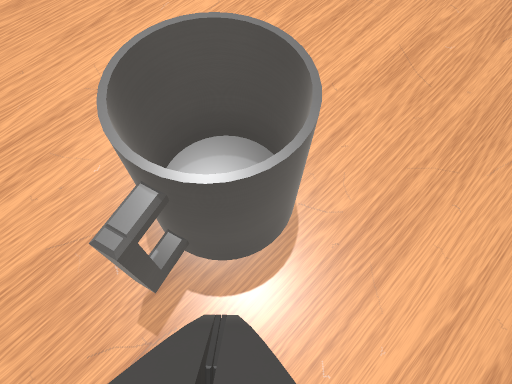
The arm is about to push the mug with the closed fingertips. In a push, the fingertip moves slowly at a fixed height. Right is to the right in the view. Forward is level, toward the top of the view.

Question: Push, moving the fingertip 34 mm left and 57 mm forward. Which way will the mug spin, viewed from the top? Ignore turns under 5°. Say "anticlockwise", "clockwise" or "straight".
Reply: clockwise
